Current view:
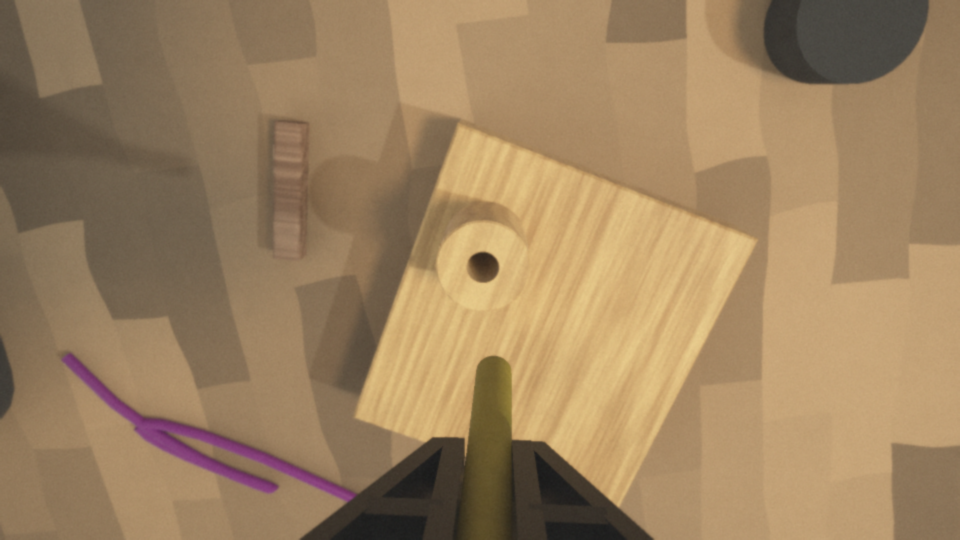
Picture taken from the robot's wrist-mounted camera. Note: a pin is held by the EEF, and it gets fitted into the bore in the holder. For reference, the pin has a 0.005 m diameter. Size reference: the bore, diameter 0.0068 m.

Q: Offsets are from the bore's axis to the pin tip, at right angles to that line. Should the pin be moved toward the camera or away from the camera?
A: toward the camera

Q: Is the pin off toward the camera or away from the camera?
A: away from the camera

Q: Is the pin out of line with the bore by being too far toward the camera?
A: No

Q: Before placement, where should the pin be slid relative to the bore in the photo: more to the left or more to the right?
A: It should be slid more to the left.

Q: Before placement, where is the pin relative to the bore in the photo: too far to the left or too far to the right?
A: It's too far to the right.
